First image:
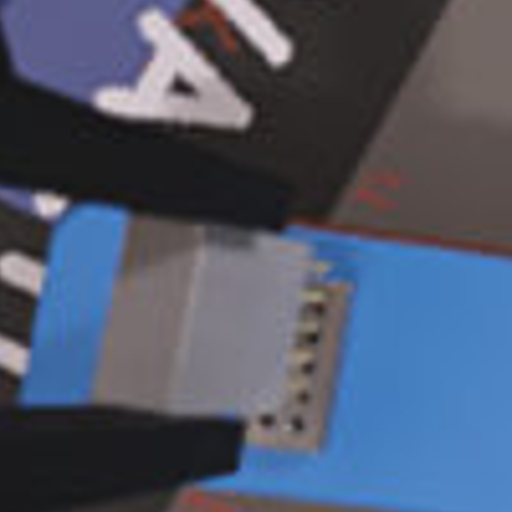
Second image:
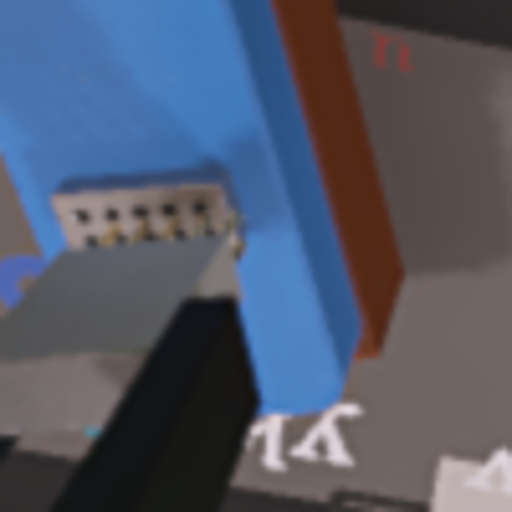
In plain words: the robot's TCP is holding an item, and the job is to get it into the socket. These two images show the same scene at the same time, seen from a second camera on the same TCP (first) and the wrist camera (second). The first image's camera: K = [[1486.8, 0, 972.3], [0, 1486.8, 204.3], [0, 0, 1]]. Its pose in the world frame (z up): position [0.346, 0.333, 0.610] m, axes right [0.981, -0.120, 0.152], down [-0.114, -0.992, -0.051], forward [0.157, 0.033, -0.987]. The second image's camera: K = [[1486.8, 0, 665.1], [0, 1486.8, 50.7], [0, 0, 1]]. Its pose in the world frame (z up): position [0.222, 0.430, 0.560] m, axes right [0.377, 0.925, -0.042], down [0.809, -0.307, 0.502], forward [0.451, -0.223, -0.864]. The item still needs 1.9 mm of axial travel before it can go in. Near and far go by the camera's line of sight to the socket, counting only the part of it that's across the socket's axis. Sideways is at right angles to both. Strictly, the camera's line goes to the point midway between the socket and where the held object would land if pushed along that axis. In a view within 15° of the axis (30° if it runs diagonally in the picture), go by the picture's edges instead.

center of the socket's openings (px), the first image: (291, 364)
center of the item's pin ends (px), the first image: (297, 324)
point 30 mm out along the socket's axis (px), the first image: (199, 380)
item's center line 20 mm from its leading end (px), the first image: (210, 317)
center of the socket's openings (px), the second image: (144, 225)
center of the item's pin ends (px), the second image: (179, 235)
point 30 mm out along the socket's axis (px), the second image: (38, 410)
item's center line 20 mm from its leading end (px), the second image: (115, 328)
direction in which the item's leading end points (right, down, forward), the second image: [0.02, -0.35, 0.93]
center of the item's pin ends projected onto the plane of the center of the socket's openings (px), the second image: (185, 225)
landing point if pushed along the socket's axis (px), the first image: (302, 324)

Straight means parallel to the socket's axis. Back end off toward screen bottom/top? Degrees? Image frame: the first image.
Toward screen top, 5°

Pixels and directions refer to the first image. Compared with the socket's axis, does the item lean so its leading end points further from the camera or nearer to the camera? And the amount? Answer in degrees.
8° nearer

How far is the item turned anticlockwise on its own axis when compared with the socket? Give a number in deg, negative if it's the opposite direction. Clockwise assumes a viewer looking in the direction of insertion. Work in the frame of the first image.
0

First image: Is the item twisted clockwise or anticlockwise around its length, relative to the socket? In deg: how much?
0°

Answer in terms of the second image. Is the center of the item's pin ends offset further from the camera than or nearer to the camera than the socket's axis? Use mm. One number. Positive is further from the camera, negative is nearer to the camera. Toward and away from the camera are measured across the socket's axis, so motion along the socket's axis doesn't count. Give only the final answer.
-2.7

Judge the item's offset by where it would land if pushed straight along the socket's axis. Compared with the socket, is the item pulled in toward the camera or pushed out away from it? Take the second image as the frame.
Pulled in
